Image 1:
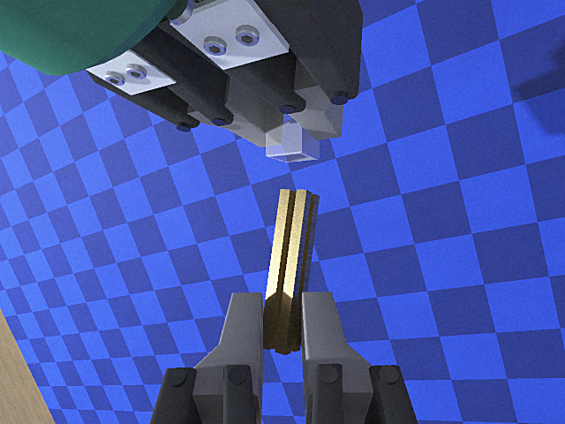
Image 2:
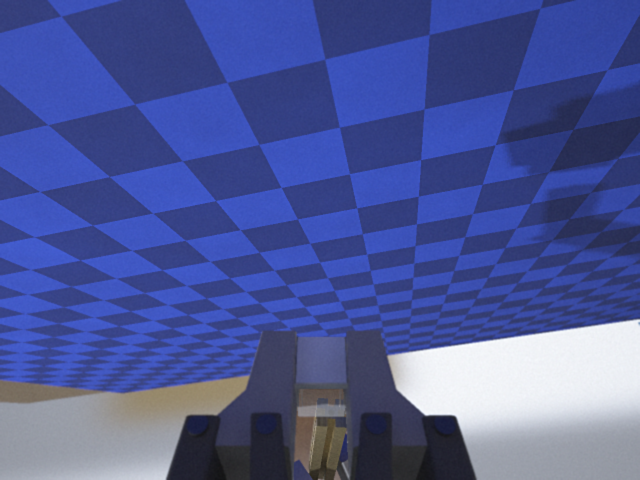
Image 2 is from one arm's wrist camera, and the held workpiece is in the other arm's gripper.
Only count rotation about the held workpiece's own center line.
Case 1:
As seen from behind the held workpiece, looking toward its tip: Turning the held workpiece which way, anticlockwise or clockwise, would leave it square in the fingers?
clockwise
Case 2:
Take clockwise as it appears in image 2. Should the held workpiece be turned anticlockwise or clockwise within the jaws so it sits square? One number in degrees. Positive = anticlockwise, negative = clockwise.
+31.5
